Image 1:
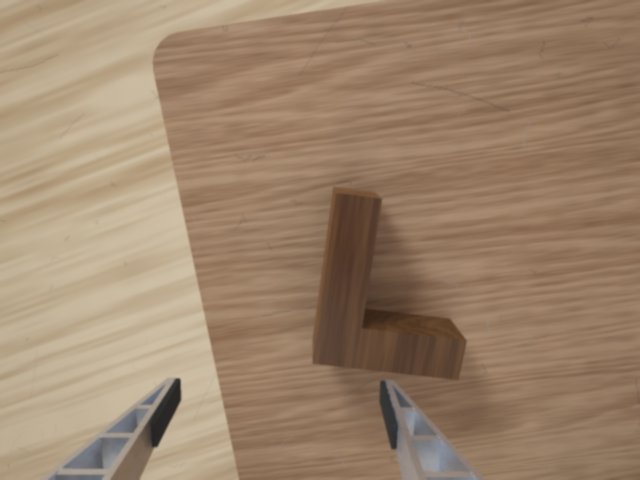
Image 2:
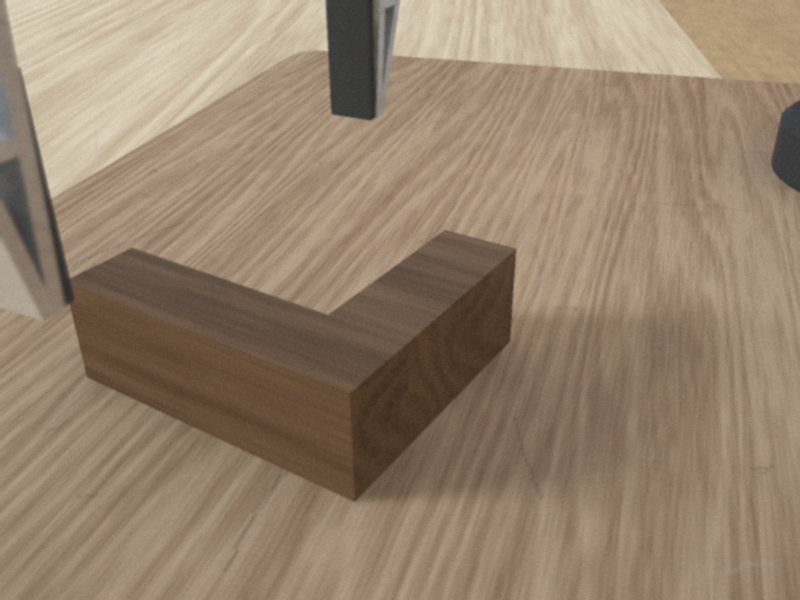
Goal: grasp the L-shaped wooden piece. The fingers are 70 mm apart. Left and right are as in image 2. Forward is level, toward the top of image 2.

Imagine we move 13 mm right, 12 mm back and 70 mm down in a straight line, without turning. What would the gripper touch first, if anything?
The L-shaped wooden piece
